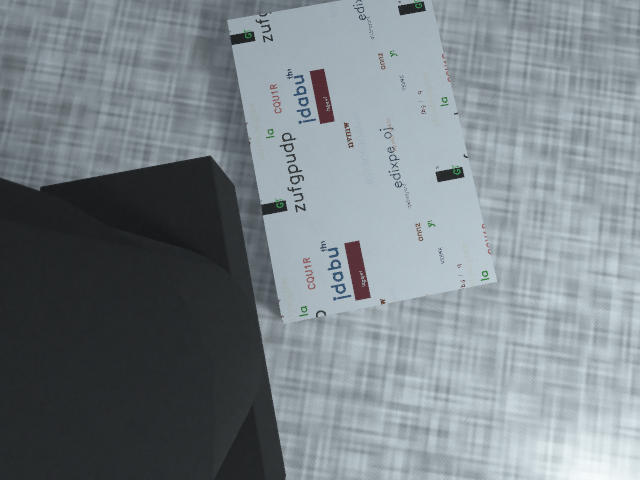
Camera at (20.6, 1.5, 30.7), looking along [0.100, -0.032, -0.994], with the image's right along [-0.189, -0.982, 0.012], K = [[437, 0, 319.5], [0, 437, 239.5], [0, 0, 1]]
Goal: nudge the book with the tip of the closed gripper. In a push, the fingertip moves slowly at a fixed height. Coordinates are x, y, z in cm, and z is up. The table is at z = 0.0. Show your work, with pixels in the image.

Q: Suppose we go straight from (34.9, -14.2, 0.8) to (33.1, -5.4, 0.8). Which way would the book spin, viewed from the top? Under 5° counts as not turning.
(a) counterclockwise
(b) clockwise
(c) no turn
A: Center of mass: (356, 152)
Path: (490, 49) to (376, 94)
Looking along the push, its line passes 3.5 cm right of the center of mass.
Pushing on the right turns it counterclockwise.
Answer: a
